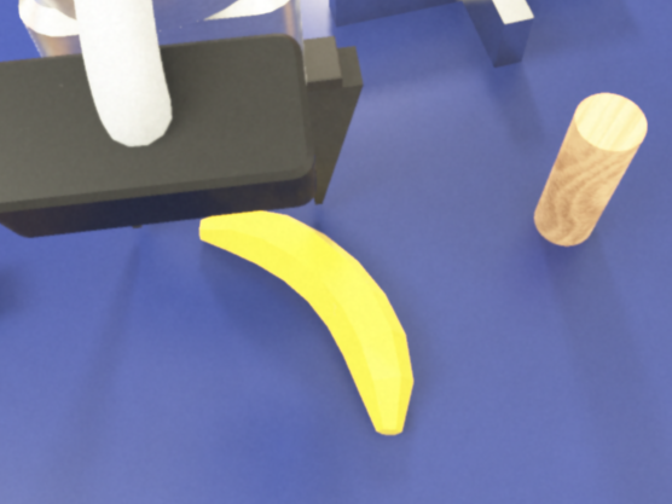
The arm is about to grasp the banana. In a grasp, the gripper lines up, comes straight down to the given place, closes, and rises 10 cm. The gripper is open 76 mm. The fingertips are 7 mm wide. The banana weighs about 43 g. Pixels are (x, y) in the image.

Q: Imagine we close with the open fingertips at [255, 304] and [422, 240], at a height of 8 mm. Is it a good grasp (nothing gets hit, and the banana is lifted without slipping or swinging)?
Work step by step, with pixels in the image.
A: Way in: clear.
The fingers overlap it by 15 mm from their tips.
Width at the pads: 30 mm
Once gripped, the pads press on it about 10° from head-on.
Weight: about 43 g
Center of mass: [323, 290], 8 mm horizontally from the middle of where it's gripped
The pads can hold that.
Answer: Yes
